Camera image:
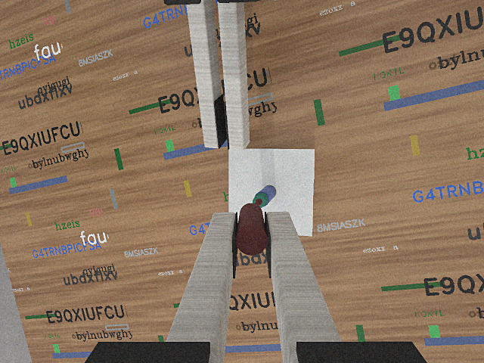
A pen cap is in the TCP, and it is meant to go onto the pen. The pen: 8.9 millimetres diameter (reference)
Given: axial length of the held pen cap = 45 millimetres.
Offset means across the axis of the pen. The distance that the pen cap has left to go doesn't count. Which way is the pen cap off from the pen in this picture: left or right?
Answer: right
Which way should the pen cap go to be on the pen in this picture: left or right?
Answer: left
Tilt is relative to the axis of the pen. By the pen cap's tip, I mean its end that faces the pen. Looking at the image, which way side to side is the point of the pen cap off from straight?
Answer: Left
